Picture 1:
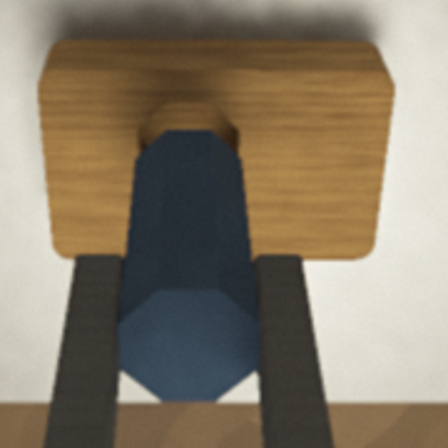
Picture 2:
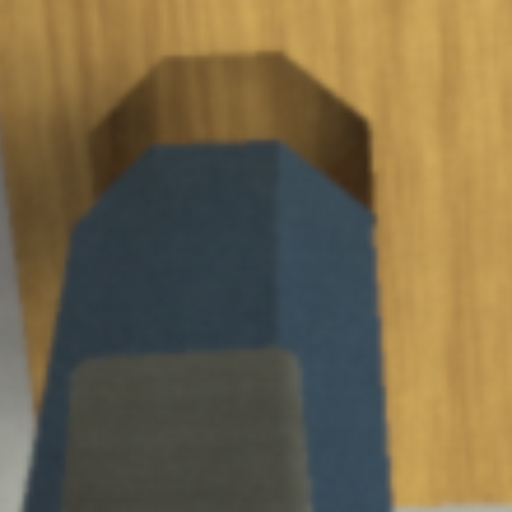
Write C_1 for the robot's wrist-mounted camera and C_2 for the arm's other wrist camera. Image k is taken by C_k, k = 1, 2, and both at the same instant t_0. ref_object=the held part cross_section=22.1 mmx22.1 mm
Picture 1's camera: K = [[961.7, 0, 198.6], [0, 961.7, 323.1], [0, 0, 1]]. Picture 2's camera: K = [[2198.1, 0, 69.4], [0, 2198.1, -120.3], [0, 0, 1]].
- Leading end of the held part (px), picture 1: (188, 179)
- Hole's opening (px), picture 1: (188, 150)
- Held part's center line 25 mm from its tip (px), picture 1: (188, 240)
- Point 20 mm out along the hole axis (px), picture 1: (188, 193)
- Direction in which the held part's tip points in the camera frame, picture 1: [-0.01, -0.58, 0.82]
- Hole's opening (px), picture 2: (232, 179)
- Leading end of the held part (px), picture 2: (226, 274)
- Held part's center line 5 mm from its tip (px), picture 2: (224, 311)
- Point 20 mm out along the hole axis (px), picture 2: (225, 319)
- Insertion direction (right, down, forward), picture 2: [0.09, -0.37, 0.92]
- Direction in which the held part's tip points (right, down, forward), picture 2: [0.09, -0.37, 0.92]
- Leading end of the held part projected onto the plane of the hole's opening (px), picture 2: (230, 180)
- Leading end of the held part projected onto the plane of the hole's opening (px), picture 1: (188, 150)

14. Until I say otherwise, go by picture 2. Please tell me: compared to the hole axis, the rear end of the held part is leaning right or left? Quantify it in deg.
0 degrees
